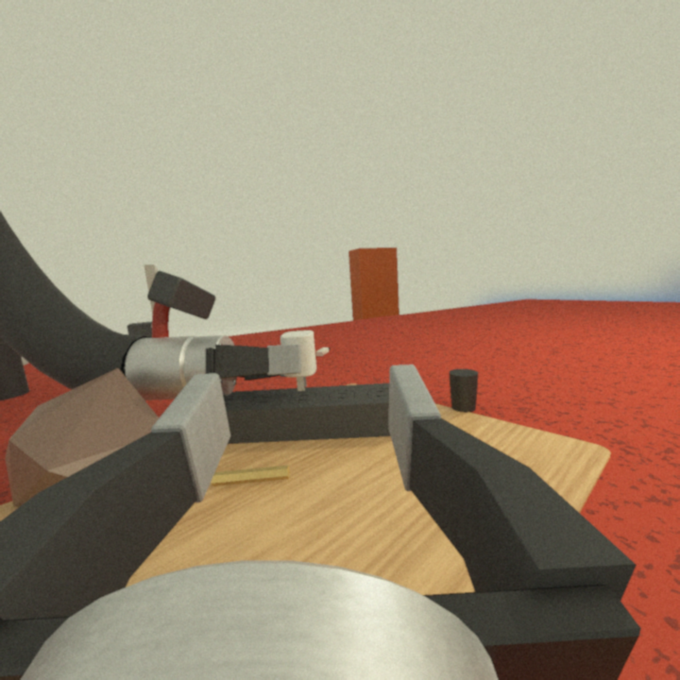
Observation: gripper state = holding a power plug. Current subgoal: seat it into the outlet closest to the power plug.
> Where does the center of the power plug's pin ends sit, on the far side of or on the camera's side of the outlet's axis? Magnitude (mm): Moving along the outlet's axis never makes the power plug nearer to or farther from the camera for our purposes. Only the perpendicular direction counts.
Unclear from this view: probably between 10.0 mm to the camera's side and 3.0 mm to the far side. I'd look again from closer, or from another side.
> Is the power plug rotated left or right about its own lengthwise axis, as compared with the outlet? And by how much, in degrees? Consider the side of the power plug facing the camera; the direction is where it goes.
Can't tell exactly from this view: probably between 8° left and 23° right. A closer look or another angle would help.
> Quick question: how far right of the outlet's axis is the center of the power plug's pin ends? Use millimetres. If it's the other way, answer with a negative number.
0.0
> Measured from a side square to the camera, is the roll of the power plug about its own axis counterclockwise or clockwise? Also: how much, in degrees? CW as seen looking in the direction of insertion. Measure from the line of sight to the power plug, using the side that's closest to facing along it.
Can't tell exactly from this view: probably between 19° clockwise and 12° counterclockwise. A closer look or another angle would help.
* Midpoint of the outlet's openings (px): (303, 397)
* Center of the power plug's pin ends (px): (302, 388)
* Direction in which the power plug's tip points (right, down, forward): [0.07, 0.98, 0.18]
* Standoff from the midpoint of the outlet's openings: 8.7 mm
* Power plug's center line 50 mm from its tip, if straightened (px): (297, 336)
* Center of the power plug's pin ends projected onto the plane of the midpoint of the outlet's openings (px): (303, 397)
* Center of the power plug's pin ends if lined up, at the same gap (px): (302, 388)
